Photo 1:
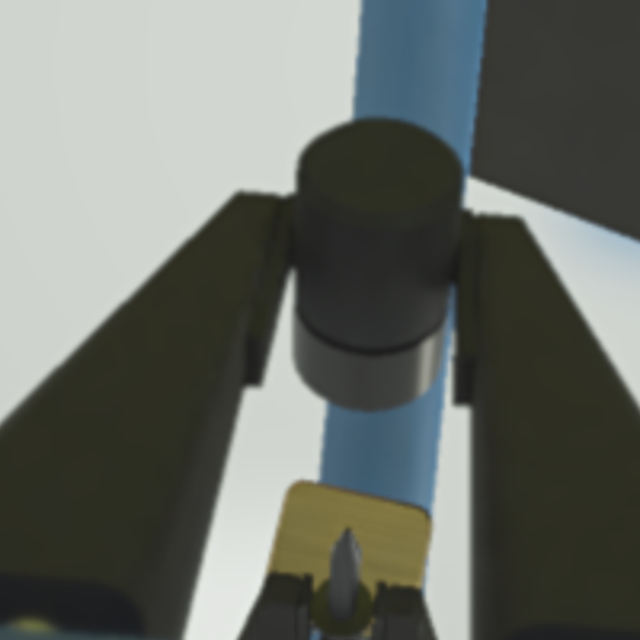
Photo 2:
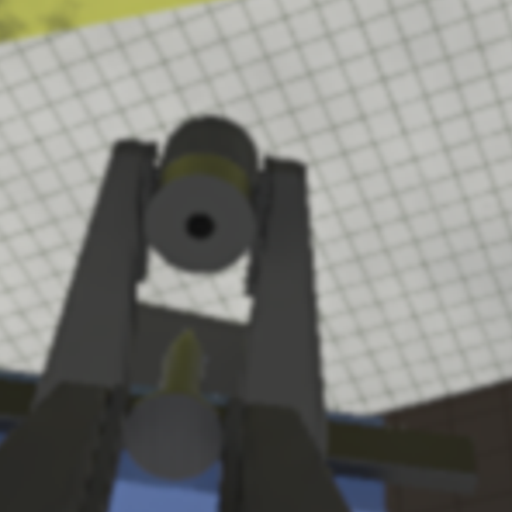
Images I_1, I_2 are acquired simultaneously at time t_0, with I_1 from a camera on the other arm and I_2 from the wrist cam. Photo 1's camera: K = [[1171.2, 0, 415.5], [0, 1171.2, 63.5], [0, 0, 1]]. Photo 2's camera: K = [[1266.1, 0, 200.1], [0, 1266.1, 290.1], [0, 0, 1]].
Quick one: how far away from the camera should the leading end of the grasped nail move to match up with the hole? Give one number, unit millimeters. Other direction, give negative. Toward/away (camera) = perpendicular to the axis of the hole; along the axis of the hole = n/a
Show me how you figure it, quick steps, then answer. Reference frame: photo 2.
Photo 2: tip at [189, 332], hole at [199, 226]
Photo 1: tip at [347, 529], hole at [367, 350]
Let g be the gap along the axis, d the offset away from photo 2's camera, and s the offset to the right in photo 2
s ≈ 0.8 mm
In photo 2 it looks 13.6 mm out along the axis: 0.43 g + 0.9 d = 13.6
In photo 1 it looks 27.9 mm out along the axis: 0.66 g + 0.75 d = 27.9
Solving: g = 54.9 mm, d = -11.1 mm
So: +11.1
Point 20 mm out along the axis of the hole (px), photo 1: [359, 450]
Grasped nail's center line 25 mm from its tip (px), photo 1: [342, 605]
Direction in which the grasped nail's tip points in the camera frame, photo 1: [0.08, -0.78, -0.63]
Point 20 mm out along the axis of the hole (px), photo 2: [191, 280]
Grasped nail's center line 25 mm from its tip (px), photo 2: [174, 432]
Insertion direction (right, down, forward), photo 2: [0.07, -0.47, 0.88]
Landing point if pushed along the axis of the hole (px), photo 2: [214, 167]
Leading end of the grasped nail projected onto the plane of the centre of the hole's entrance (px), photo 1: [365, 284]

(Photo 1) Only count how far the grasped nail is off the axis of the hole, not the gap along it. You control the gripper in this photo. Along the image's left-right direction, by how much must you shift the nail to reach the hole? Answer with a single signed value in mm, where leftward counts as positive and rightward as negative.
-0.8 mm
